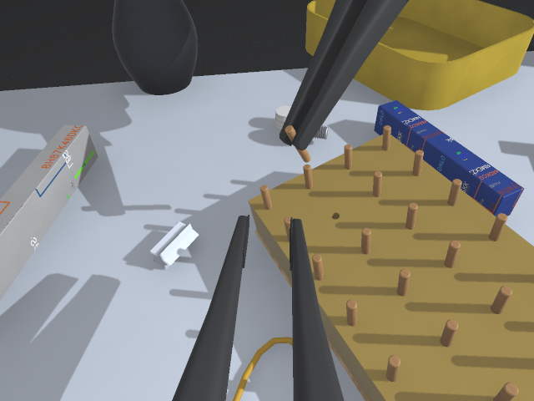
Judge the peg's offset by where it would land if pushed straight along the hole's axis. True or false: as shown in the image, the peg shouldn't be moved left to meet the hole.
True
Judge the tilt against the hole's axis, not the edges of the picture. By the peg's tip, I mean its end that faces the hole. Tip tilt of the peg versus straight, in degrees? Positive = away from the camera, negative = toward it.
+15.5°
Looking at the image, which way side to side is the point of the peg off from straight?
Right
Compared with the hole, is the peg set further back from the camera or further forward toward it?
Further back
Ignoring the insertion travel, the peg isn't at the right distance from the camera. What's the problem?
It's too far from the camera.
